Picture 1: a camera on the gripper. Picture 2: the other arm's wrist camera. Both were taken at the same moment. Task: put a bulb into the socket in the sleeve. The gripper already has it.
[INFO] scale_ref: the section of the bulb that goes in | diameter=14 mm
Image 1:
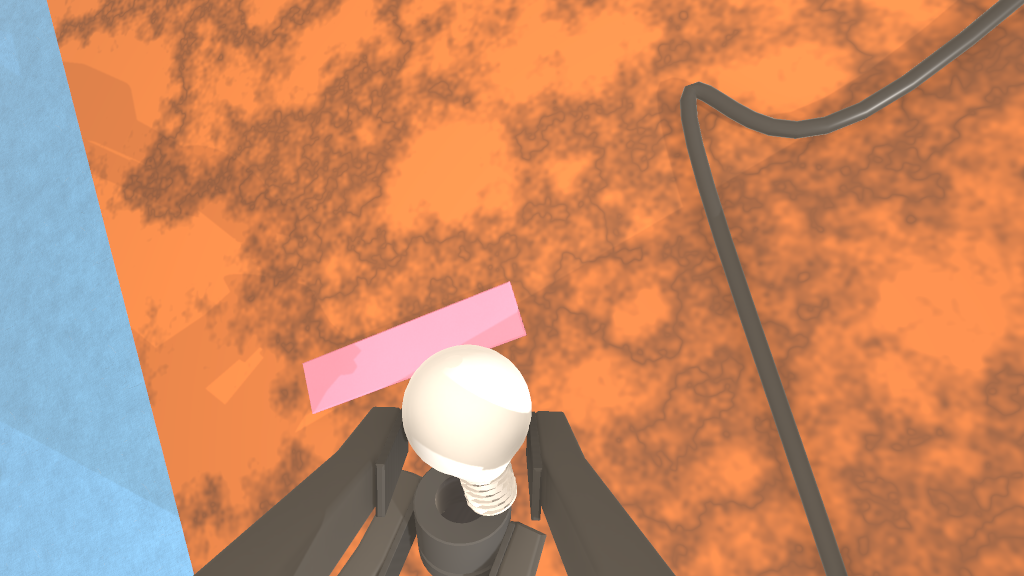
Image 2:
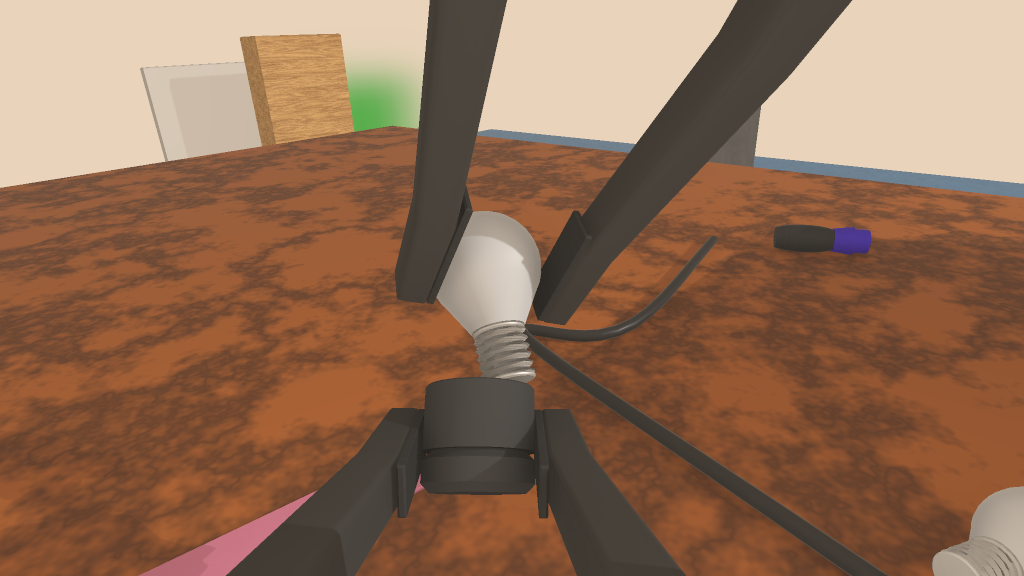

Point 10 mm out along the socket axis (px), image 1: (462, 475)
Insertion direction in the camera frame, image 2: [0.00, 0.93, -0.36]
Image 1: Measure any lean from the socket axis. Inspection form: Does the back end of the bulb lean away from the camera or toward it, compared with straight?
The back end leans 5.4° away from the camera.
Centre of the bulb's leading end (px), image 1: (492, 494)
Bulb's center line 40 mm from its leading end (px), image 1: (459, 383)
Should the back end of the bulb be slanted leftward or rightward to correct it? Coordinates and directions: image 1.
It should be slanted rightward.
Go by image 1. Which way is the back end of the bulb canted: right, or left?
It's canted left.
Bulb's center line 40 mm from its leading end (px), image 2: (478, 240)
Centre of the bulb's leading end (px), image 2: (509, 382)
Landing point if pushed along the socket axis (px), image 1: (492, 498)
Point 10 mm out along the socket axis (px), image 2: (481, 348)
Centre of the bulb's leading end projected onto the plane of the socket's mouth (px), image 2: (509, 391)
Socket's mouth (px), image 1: (462, 497)
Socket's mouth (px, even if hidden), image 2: (480, 388)
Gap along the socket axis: 2.1 mm
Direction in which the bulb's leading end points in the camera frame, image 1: [0.17, 0.82, 0.54]
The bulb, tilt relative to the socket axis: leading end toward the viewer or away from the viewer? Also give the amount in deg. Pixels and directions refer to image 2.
Away, 0.4°
